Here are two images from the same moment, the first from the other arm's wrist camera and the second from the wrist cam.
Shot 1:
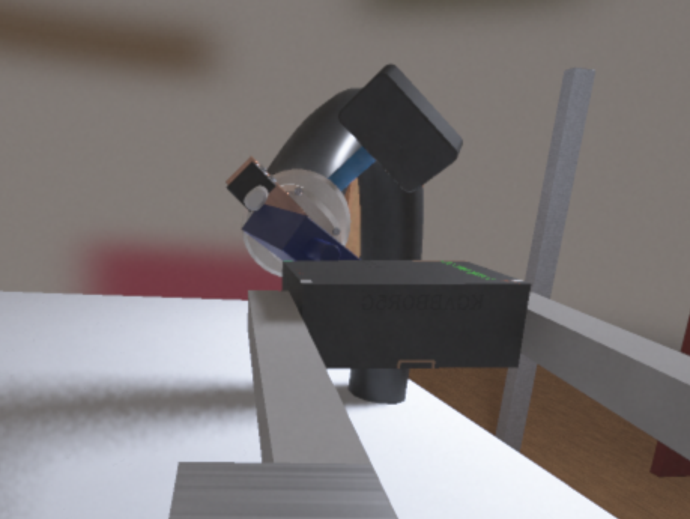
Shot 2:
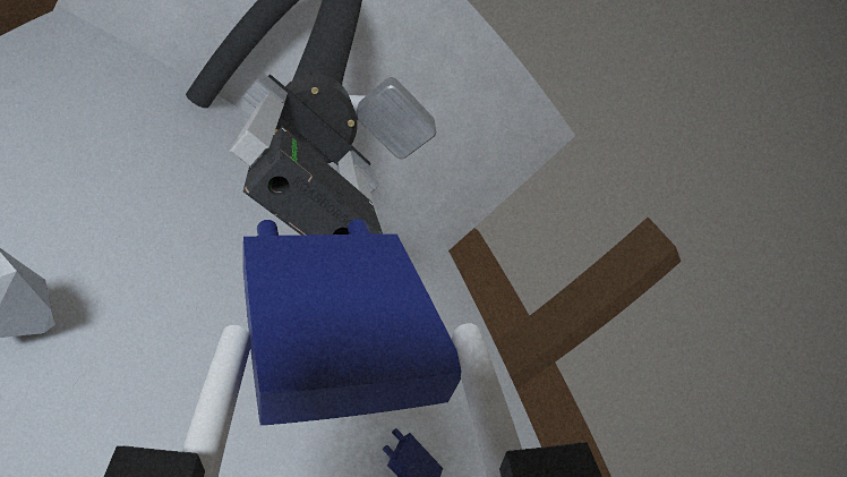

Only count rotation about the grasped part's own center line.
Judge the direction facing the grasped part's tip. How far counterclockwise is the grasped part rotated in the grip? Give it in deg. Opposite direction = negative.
10

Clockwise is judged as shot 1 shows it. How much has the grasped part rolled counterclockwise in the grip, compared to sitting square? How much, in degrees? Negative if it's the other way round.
10

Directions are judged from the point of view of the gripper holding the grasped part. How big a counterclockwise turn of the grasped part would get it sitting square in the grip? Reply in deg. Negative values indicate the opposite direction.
10

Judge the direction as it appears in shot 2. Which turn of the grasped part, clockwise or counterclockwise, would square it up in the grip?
Counterclockwise
